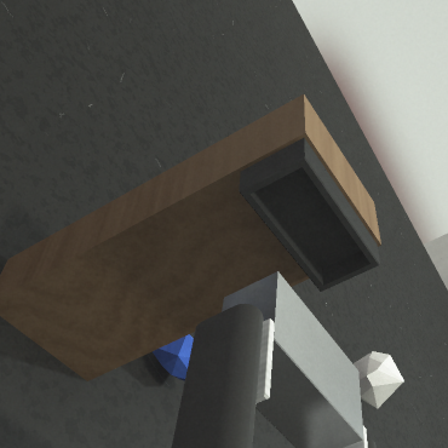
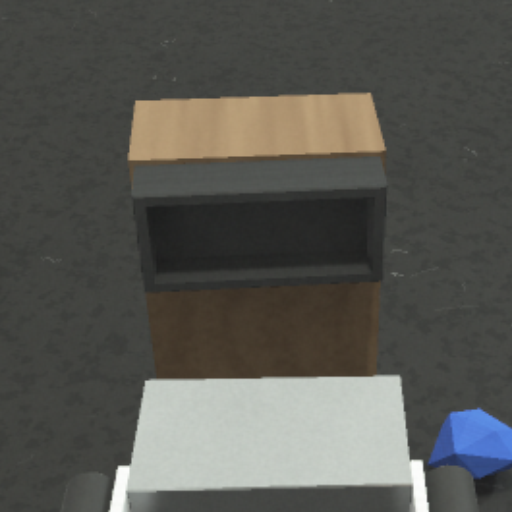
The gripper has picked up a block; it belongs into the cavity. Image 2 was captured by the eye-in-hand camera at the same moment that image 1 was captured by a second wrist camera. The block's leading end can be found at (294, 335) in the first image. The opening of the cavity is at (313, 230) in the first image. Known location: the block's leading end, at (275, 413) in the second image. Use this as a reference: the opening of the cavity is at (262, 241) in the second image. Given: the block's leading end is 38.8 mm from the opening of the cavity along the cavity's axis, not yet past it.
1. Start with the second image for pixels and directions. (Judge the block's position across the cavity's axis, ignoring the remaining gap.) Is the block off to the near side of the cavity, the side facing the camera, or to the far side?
far

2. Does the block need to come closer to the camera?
Yes.
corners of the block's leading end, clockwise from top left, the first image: (224, 297), (278, 270), (358, 370), (309, 391)
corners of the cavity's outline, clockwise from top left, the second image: (145, 206), (374, 197), (371, 273), (155, 284)

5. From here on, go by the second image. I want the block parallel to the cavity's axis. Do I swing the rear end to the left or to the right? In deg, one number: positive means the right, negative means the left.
+4

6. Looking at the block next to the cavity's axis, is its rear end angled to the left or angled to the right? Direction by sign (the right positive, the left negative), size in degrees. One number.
-4
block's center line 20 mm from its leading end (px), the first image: (293, 394)
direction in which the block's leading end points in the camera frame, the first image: [-0.03, -0.62, 0.79]
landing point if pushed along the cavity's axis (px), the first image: (293, 241)
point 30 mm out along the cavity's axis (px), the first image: (317, 300)

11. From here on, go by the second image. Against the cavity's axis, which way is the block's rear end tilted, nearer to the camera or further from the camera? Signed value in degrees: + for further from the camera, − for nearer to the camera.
-1
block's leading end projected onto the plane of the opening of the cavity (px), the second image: (265, 272)
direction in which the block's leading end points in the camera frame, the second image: [-0.03, -0.62, 0.79]
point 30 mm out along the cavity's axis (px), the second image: (270, 344)

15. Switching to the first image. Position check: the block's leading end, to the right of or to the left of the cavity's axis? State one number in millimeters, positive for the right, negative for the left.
-6.1

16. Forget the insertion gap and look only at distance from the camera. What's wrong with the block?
Too far from the camera.
